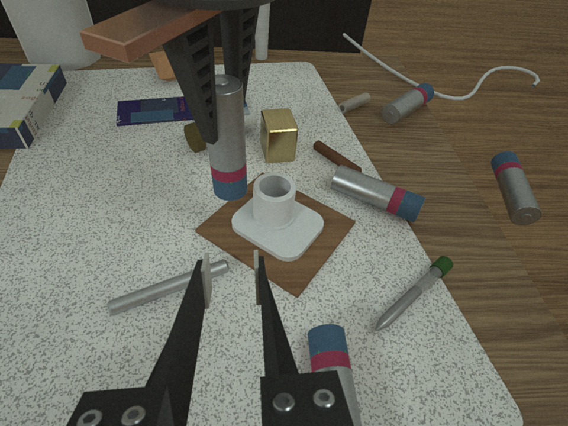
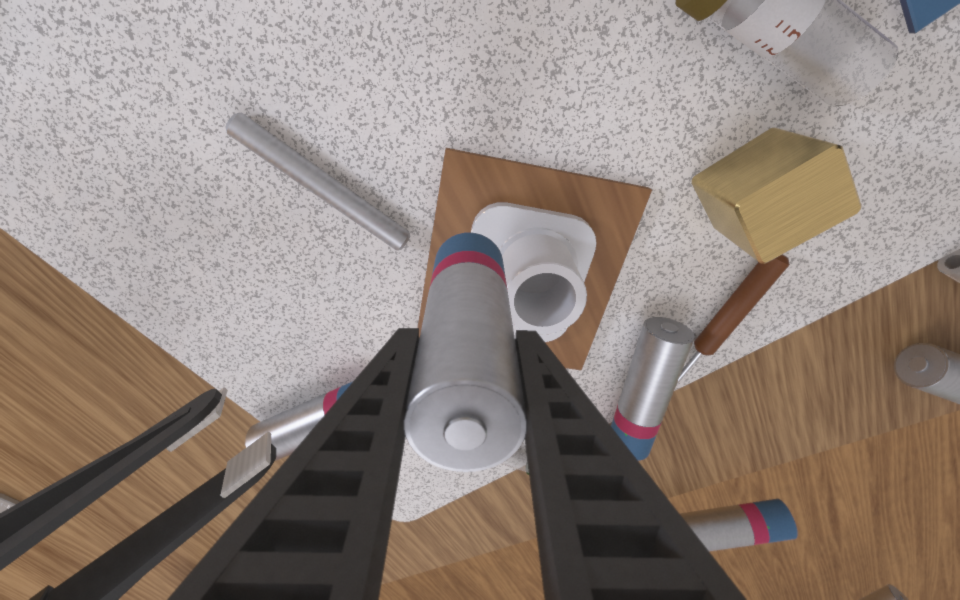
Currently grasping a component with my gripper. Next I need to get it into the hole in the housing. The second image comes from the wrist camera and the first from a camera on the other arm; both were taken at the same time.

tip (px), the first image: (230, 189)
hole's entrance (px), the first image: (274, 186)
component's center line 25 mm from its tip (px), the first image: (227, 157)
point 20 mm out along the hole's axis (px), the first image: (276, 163)
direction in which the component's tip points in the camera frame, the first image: [-0.04, 0.68, 0.73]
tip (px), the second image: (469, 264)
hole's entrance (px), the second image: (544, 300)
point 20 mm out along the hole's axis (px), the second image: (553, 332)
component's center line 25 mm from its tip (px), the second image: (468, 303)
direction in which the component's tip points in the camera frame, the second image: [0.00, -0.46, 0.89]
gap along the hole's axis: 10.4 mm
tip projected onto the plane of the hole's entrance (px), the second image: (469, 250)
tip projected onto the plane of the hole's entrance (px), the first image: (231, 201)
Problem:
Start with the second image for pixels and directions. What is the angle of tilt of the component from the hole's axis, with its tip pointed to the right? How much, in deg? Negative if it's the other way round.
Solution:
0
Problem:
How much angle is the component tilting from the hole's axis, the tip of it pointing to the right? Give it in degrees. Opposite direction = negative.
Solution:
0
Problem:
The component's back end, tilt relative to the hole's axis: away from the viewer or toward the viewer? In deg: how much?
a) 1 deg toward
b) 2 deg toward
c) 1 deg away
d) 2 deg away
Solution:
b
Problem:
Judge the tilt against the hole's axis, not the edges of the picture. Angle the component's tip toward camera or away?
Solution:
toward
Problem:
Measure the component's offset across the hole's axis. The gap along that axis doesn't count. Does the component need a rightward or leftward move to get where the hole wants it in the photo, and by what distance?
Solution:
Rightward, 22.6 mm
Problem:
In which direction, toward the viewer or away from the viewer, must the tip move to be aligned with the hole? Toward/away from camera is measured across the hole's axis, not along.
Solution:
away
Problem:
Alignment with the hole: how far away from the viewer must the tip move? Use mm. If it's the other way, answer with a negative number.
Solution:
23.1
